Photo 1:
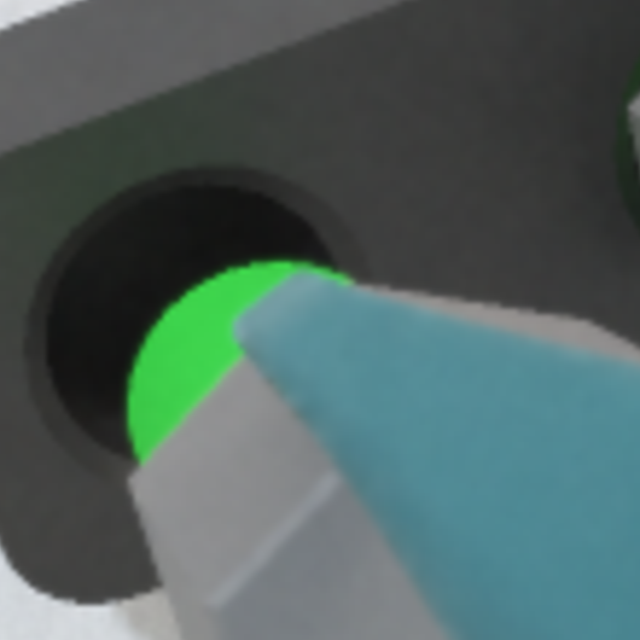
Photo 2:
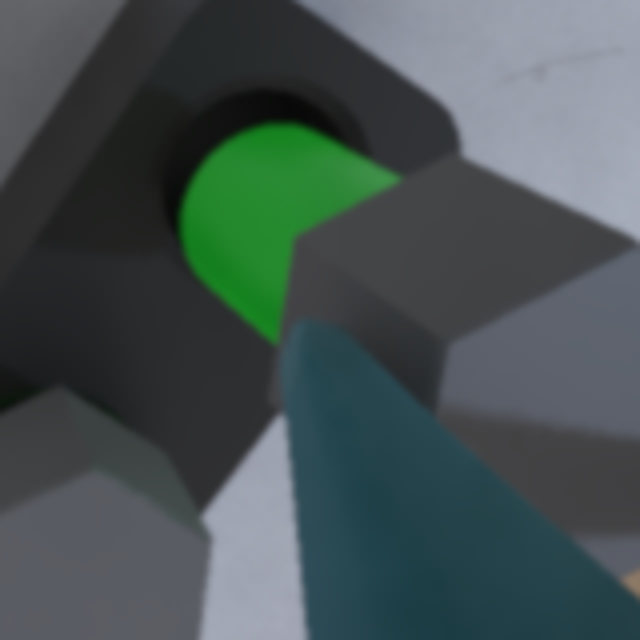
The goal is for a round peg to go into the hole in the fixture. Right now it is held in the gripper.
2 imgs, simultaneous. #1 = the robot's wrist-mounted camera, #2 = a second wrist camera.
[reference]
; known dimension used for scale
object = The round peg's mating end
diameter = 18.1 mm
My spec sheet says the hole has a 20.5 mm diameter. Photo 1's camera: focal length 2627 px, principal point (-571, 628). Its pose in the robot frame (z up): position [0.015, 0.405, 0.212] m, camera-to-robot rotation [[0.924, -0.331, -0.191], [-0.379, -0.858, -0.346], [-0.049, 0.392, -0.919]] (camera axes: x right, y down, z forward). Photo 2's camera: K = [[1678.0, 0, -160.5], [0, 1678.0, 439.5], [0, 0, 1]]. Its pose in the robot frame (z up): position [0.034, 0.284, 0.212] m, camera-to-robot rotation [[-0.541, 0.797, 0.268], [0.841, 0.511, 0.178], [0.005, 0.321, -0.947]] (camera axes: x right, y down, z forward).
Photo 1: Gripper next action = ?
Swing the round peg's back end 4° right and 7° down in the image, pivoting on its tip. Shift the round peg 2 mm left. Then slide it straight in.
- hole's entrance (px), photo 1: (199, 337)
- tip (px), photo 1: (271, 402)
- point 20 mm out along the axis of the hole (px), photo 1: (270, 430)
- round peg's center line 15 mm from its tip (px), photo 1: (318, 450)
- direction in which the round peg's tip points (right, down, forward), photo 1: [0.12, -0.27, 0.96]
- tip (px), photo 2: (269, 215)
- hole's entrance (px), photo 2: (260, 187)
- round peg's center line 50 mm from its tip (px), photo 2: (523, 391)
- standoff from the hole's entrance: 12 mm
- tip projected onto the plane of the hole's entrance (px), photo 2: (241, 193)
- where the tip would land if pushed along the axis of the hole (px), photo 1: (228, 346)
